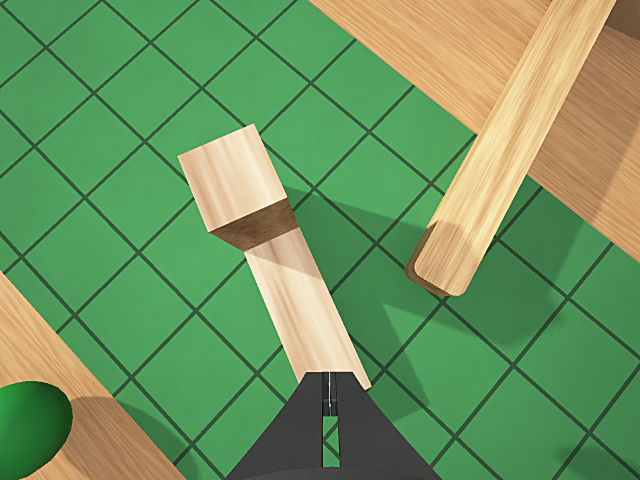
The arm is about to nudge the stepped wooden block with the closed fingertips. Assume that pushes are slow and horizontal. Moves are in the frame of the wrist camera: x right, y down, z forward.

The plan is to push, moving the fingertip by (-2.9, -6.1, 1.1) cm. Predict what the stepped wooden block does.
It slides along with almost no turn.
